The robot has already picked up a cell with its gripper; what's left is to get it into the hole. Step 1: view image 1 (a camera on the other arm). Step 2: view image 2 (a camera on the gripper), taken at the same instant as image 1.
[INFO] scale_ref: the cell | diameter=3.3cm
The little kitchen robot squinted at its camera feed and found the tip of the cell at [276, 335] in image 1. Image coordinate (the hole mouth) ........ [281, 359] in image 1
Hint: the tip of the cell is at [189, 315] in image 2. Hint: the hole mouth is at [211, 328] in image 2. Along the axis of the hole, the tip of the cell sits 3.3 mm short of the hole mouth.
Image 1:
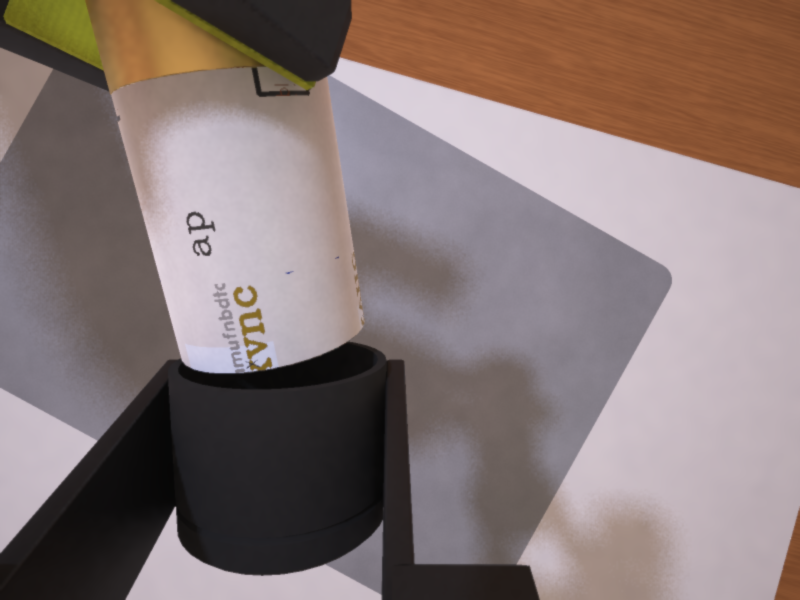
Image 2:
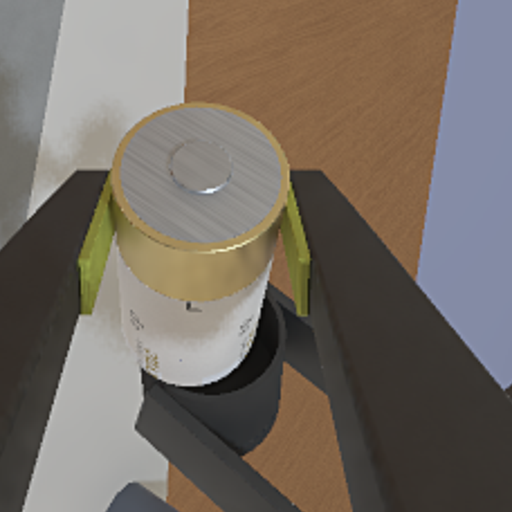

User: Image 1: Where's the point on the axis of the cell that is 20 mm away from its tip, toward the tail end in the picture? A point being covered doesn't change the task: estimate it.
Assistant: [253, 227]
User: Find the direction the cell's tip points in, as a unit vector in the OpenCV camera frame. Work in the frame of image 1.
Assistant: [0.13, 0.95, 0.28]
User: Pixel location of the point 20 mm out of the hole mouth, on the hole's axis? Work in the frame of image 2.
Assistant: [211, 274]
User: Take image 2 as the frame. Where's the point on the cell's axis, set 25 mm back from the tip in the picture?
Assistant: [193, 265]
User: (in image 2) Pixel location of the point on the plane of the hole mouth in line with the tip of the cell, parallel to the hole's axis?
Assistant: [189, 323]
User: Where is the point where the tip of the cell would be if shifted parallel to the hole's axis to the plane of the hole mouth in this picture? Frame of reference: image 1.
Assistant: [276, 352]
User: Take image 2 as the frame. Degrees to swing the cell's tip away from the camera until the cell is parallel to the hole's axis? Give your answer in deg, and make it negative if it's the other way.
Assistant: -11
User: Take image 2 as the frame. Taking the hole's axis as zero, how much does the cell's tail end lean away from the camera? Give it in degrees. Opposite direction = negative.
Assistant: -11
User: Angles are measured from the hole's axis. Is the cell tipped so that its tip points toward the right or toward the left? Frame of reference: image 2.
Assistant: Its tip points toward the left.
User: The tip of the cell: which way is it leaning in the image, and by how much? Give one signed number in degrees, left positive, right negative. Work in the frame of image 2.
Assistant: 3°
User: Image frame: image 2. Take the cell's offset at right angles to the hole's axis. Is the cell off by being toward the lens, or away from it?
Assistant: Away from the lens, 1 mm.
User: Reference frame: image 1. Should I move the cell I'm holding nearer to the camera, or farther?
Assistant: I should move it nearer.
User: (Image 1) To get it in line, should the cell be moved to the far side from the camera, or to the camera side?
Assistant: To the camera side, 6 mm.
